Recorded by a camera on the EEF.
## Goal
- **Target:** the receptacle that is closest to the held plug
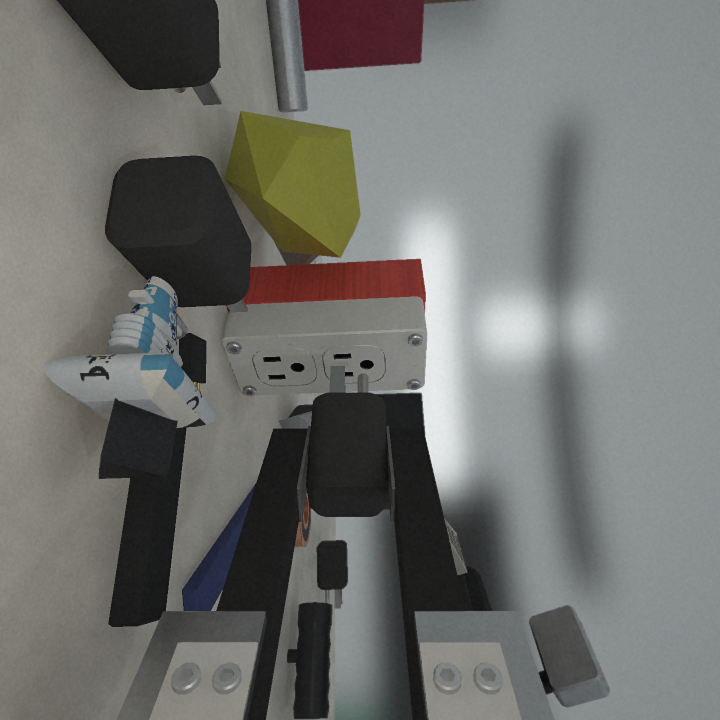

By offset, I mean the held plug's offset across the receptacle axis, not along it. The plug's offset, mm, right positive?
-2.0 mm
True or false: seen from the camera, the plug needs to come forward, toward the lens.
False
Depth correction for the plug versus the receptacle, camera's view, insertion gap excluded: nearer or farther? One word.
farther
